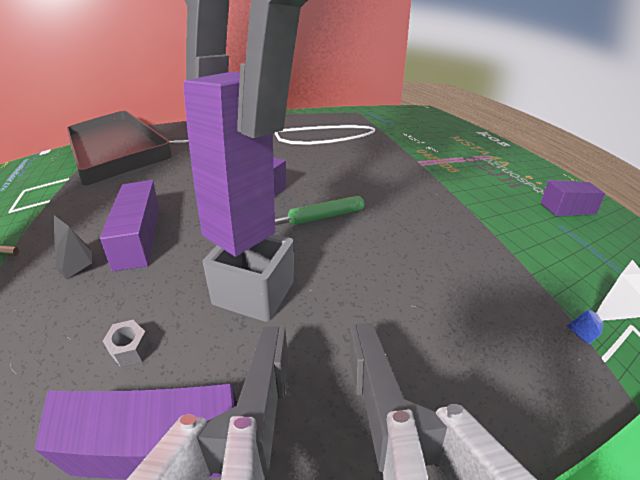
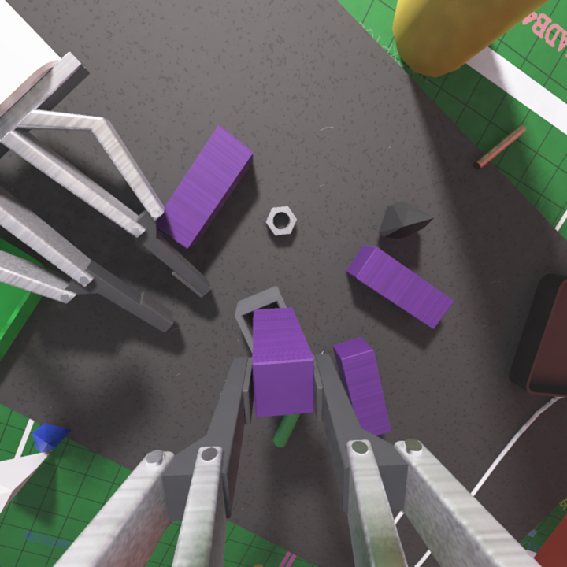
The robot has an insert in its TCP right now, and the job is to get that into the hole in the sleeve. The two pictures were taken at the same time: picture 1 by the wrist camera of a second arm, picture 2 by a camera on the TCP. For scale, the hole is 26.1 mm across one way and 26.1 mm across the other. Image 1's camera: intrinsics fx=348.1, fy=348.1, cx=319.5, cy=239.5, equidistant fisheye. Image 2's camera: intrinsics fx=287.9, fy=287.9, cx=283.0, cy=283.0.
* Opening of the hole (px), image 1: (248, 250)
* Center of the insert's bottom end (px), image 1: (238, 235)
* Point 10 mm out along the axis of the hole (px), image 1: (247, 233)
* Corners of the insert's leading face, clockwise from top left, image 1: (204, 236), (241, 217), (273, 234), (235, 256)
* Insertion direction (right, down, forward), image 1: [-0.04, 0.82, 0.57]
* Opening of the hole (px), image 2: (266, 325)
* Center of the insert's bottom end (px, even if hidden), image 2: (273, 326)
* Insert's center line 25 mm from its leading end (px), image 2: (276, 341)
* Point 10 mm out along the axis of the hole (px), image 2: (267, 330)
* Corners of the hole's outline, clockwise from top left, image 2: (242, 316), (276, 302), (290, 334), (257, 348)
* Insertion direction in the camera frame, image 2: [-0.09, -0.21, 0.97]
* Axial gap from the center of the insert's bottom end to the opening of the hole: 8 mm
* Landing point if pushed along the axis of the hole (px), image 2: (272, 322)
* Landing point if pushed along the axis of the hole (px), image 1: (240, 248)
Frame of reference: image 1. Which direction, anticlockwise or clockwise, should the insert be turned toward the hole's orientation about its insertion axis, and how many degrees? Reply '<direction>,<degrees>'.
anticlockwise,20.1
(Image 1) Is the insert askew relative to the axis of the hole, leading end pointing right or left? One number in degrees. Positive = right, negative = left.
0.0
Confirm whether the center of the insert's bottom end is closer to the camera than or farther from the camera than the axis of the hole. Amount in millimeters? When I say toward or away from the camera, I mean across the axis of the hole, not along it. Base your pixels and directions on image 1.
2 mm farther
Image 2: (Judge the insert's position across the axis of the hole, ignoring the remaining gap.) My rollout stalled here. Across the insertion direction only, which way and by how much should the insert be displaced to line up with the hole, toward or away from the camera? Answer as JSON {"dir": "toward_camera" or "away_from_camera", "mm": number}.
{"dir": "away_from_camera", "mm": 2}
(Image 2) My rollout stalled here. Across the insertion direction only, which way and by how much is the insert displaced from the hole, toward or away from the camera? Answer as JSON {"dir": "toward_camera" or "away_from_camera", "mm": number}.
{"dir": "toward_camera", "mm": 2}
